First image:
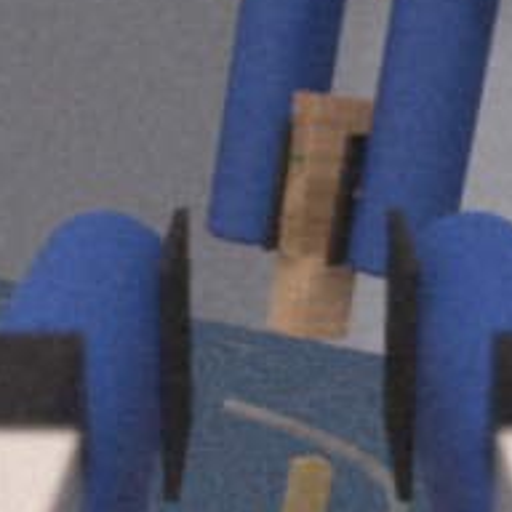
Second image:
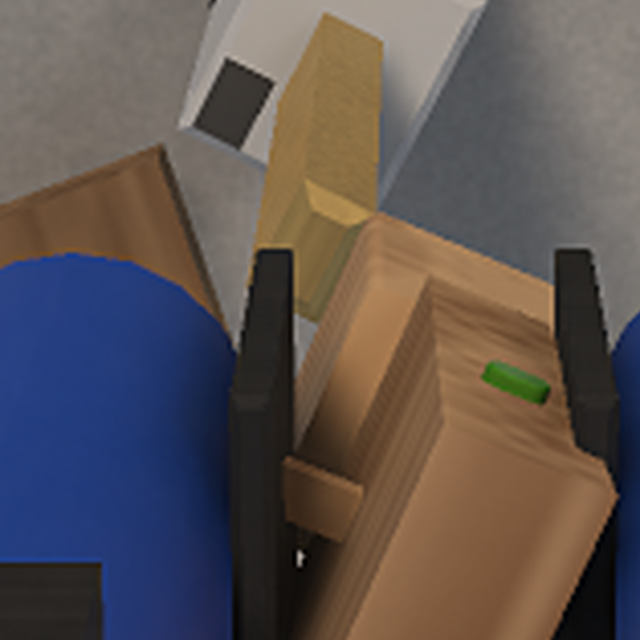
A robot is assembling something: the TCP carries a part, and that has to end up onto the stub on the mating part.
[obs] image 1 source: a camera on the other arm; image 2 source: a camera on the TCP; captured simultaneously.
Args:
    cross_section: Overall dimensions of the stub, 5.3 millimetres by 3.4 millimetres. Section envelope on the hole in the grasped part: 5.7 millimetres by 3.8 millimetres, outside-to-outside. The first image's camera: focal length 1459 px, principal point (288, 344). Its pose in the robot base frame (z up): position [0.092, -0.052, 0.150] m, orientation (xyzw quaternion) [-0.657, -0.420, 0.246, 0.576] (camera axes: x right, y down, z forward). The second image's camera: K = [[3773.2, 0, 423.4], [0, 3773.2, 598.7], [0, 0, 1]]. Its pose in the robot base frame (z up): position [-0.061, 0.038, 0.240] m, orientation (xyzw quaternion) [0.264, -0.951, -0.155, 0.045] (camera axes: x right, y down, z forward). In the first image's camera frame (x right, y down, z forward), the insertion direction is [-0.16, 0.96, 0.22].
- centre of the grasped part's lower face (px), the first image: (306, 333)
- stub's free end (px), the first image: (312, 458)
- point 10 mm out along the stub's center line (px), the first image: (323, 393)
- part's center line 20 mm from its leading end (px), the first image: (327, 199)
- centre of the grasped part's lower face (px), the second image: (414, 364)
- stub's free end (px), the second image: (310, 256)
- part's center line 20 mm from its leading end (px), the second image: (422, 526)
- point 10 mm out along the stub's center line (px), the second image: (303, 316)
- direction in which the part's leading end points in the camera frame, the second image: [-0.01, -0.32, 0.95]
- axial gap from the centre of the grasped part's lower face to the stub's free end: 18.2 mm
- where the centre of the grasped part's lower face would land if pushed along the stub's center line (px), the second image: (414, 250)
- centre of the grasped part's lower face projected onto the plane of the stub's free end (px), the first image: (286, 450)
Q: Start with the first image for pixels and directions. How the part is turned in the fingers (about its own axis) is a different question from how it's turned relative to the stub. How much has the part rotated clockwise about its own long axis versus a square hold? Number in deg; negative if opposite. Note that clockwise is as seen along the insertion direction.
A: +24
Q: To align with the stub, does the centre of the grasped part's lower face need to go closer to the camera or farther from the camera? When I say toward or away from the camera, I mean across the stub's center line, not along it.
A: closer
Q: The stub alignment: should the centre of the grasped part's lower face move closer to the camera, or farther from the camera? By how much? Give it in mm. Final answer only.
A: 1.5 mm closer
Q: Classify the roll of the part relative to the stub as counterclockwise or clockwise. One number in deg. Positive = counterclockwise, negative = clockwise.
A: +4
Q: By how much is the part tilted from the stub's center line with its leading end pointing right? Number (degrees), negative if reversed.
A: +1
